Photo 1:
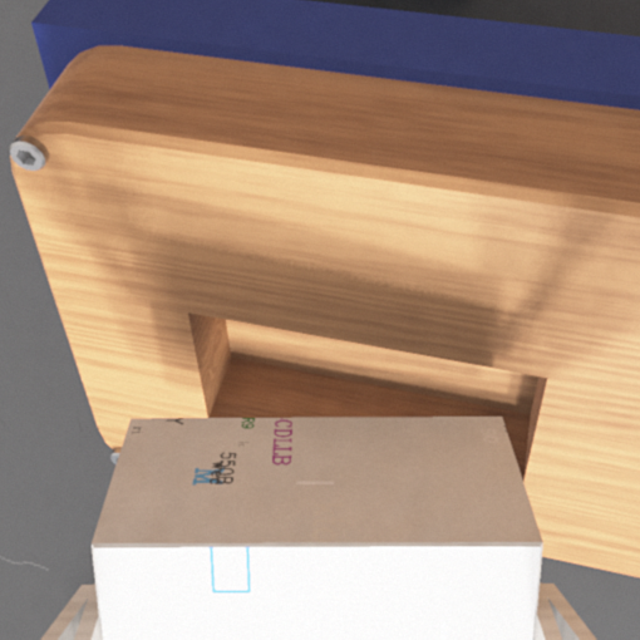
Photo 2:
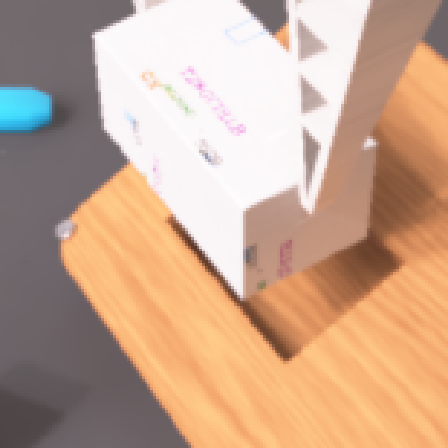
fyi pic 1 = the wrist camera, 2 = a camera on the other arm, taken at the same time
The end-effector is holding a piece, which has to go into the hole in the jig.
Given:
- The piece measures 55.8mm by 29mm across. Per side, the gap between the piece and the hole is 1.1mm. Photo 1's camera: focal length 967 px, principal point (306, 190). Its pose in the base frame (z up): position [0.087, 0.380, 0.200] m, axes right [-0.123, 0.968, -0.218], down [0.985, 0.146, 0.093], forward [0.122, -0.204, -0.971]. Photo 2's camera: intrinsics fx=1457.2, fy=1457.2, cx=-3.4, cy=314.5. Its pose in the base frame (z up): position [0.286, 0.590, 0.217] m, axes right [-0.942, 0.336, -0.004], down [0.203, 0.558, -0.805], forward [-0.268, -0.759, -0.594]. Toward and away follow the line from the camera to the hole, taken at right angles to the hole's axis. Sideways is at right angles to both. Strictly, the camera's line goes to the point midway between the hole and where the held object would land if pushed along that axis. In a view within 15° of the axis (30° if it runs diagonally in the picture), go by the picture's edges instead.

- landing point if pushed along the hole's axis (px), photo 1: (343, 395)
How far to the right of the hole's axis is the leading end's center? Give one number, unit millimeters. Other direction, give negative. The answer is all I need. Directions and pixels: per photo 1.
-3.0
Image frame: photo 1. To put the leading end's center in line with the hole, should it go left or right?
right
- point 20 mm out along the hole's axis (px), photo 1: (333, 507)
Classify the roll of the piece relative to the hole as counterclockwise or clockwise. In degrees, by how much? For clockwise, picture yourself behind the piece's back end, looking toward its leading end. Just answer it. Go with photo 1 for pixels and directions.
1.5° counterclockwise
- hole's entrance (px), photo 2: (275, 240)
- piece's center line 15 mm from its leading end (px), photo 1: (317, 563)
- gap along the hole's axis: 19.1 mm
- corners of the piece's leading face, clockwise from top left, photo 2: (104, 128), (217, 74), (366, 238), (243, 301)
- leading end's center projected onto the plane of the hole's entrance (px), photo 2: (271, 231)
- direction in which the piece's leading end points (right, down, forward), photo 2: [0.13, 0.58, 0.80]
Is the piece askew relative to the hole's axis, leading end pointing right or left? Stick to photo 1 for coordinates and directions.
left
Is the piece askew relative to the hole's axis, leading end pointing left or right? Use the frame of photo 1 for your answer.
left
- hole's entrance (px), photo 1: (360, 400)
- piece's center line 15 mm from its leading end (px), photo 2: (229, 132)
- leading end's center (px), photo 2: (229, 181)
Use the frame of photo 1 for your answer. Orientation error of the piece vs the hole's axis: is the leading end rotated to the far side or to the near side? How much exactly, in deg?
26.0° to the far side
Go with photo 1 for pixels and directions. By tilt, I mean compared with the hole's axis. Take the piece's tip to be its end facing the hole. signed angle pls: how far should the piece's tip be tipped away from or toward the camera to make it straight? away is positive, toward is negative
-26.0°
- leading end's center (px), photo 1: (316, 496)
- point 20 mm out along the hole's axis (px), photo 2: (231, 187)
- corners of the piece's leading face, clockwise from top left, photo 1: (131, 416), (501, 415), (490, 570), (143, 571)
